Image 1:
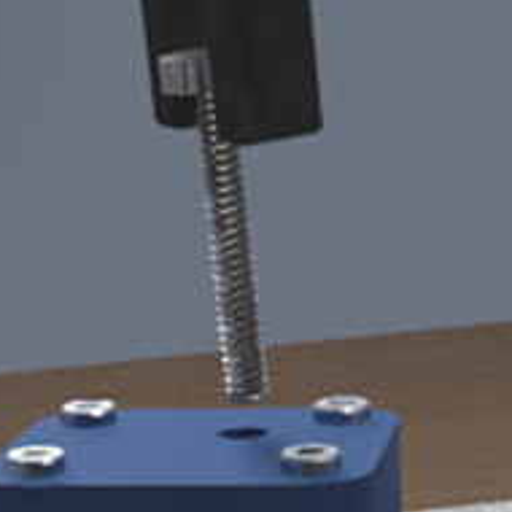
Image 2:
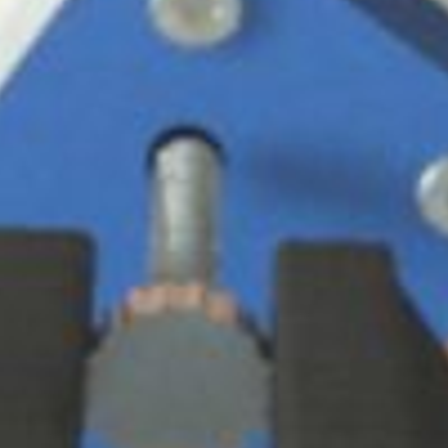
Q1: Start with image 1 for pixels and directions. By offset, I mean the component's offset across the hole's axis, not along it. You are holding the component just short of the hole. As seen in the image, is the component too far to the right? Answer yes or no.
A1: Yes

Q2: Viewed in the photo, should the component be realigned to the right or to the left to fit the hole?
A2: Left

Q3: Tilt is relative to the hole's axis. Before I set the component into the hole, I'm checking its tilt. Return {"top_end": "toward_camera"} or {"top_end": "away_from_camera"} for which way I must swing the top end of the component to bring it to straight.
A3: {"top_end": "away_from_camera"}

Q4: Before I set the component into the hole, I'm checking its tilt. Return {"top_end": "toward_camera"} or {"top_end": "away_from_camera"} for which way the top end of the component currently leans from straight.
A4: {"top_end": "toward_camera"}

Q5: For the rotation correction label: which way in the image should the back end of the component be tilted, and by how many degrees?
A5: Right, 3°

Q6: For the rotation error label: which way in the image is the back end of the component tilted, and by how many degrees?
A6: Left, 3°

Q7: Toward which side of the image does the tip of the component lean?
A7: Right
